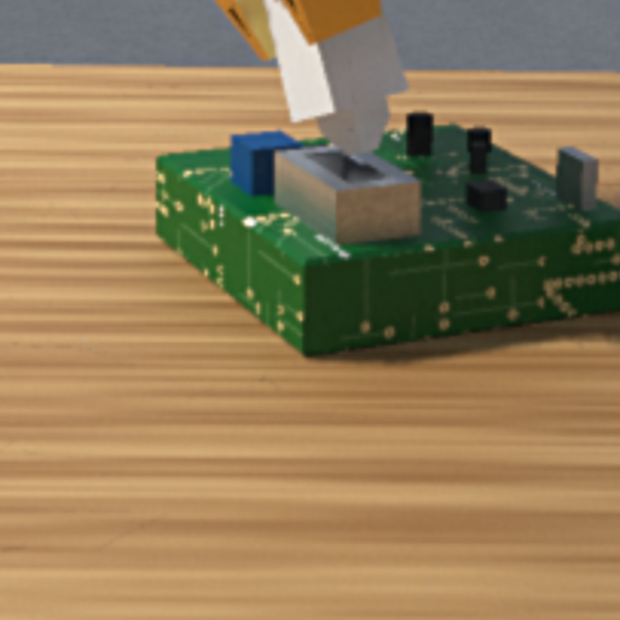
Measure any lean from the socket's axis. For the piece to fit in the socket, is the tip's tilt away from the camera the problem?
No
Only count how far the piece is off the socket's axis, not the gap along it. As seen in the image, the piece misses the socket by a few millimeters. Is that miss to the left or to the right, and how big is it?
To the right, 2.6 mm
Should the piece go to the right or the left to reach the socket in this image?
The left
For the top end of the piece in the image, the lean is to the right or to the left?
left
